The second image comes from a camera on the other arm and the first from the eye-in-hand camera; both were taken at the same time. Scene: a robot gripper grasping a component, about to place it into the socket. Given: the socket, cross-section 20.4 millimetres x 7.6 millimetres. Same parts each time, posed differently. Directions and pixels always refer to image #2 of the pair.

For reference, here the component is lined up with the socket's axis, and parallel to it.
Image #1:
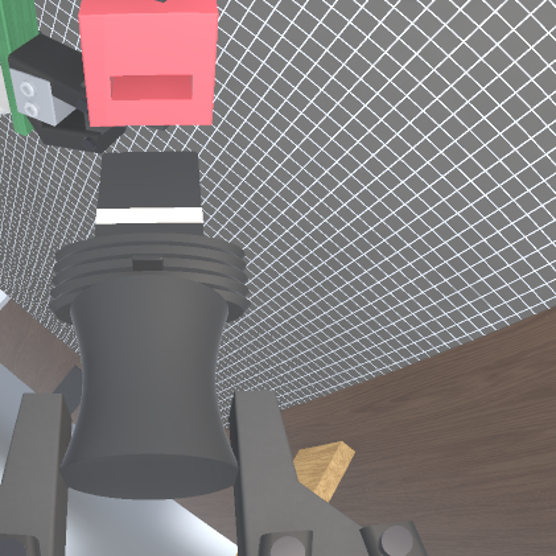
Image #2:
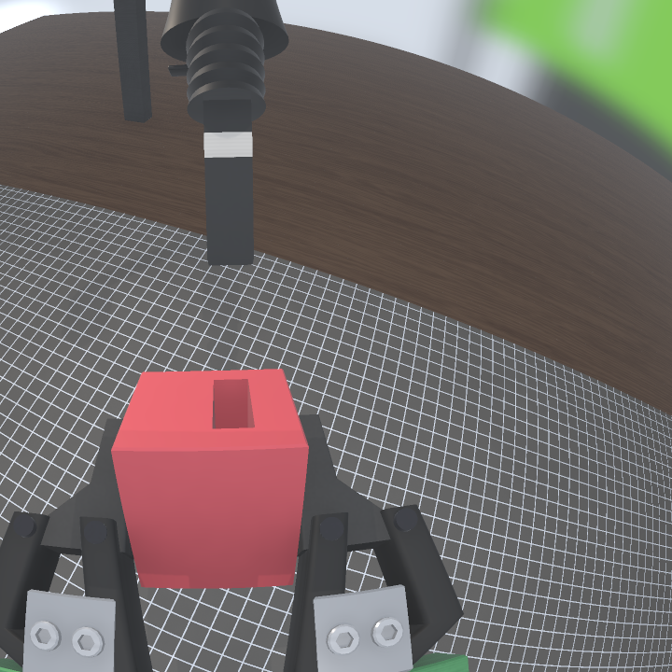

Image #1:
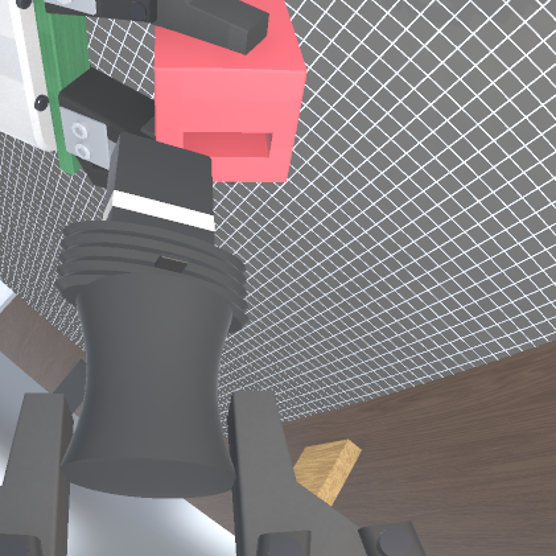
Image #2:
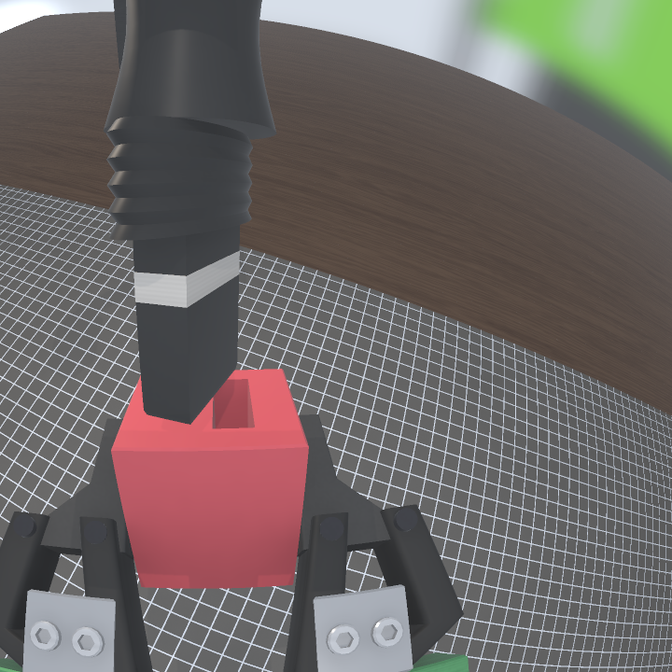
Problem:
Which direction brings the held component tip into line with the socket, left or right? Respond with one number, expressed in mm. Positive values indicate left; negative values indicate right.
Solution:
-6.4
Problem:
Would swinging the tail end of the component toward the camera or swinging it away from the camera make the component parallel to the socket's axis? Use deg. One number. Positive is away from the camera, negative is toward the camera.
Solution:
1
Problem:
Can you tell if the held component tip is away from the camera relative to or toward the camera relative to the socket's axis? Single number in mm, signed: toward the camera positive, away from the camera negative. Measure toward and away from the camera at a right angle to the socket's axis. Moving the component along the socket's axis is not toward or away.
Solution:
14.9
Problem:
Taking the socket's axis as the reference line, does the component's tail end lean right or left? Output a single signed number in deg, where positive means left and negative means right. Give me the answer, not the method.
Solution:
-2
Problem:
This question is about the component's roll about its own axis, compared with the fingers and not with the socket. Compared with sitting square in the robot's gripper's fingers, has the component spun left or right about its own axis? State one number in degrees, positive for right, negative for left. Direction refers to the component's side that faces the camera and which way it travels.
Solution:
-21

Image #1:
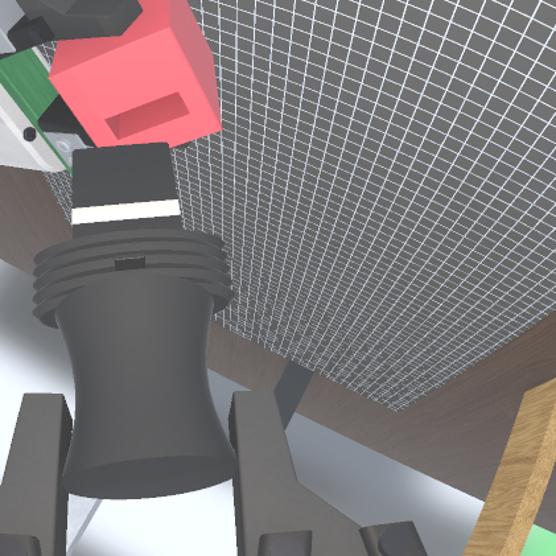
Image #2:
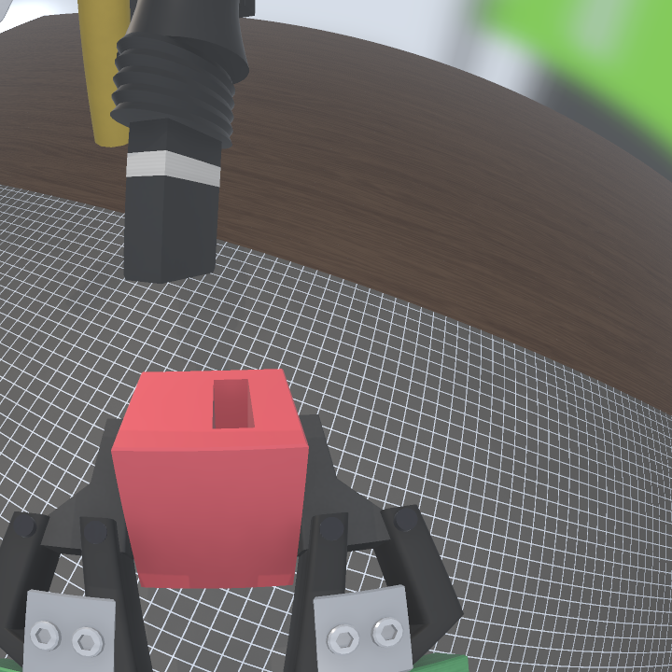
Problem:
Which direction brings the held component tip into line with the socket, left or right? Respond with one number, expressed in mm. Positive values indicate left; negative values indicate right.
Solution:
-10.1
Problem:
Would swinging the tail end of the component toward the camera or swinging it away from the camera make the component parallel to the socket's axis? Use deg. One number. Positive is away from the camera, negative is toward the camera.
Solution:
-4
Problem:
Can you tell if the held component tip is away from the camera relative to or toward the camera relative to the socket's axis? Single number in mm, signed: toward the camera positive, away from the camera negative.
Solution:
0.4
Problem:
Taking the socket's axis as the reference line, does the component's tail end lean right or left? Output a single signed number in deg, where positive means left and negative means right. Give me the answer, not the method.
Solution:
-5
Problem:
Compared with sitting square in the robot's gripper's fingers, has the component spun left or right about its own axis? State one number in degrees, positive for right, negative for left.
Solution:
0

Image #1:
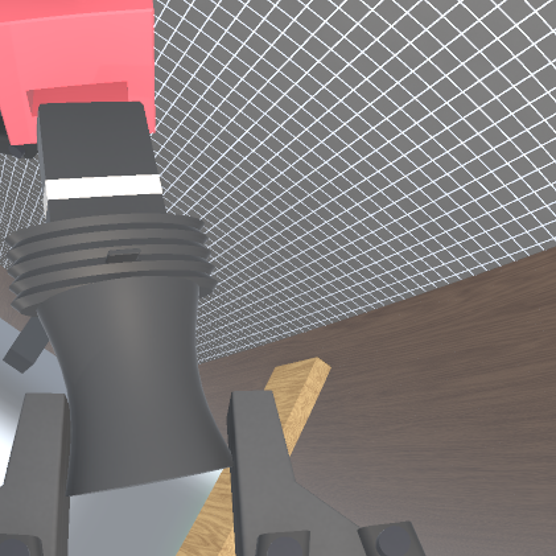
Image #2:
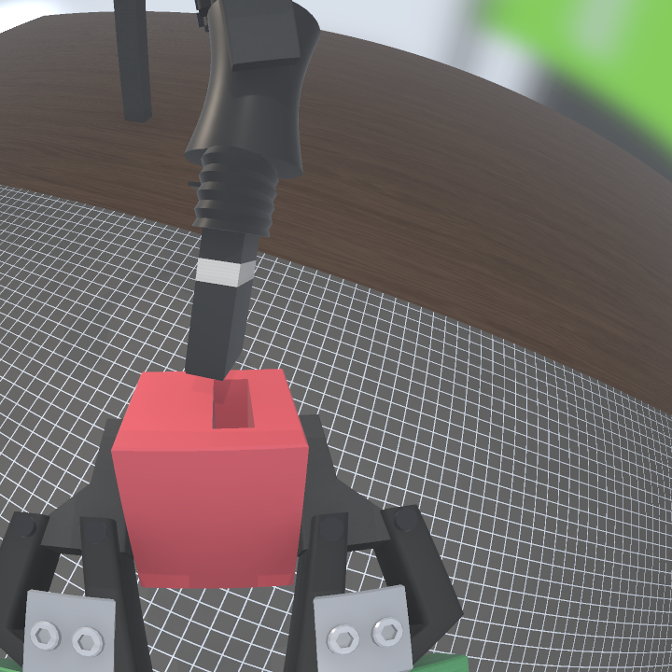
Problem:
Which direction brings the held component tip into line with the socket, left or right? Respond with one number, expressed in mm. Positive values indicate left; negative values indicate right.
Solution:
-3.0
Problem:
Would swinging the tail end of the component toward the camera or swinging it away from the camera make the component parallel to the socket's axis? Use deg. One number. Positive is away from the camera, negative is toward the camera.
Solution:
-5
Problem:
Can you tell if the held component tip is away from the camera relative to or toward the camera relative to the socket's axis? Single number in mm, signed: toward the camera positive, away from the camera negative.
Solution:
-2.4
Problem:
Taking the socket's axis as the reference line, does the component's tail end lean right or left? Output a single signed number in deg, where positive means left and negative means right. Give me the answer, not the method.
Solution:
-9
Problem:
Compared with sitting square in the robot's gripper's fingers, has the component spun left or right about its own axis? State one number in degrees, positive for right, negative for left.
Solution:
-14

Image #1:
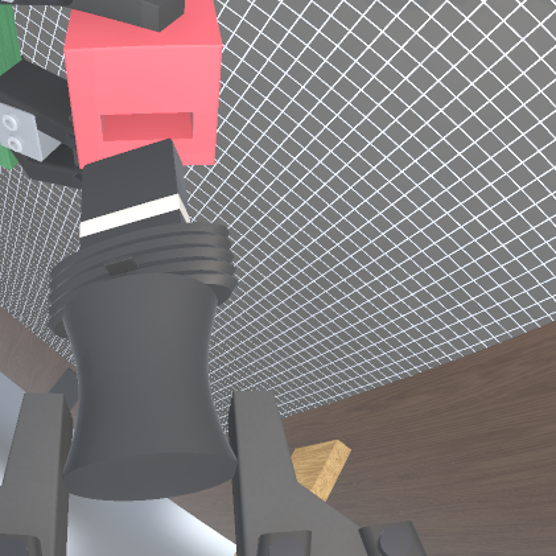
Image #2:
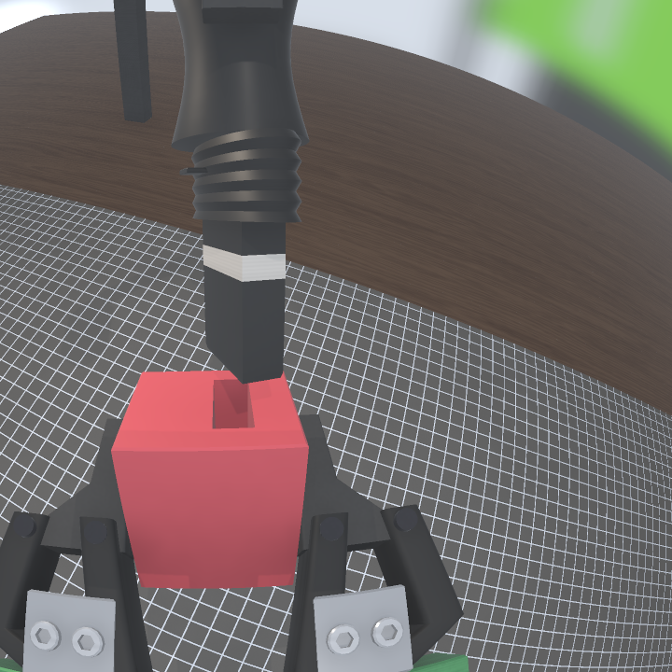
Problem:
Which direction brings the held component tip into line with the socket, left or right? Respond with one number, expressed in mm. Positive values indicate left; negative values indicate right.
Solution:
1.7
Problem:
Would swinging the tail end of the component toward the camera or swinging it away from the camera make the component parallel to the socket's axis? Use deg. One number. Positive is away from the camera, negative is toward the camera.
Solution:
-2
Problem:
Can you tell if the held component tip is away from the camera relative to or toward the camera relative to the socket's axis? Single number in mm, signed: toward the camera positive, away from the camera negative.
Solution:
3.2
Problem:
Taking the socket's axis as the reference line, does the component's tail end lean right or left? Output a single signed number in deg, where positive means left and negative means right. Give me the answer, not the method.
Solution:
0
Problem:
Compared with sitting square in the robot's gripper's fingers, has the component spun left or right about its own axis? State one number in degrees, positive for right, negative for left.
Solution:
19
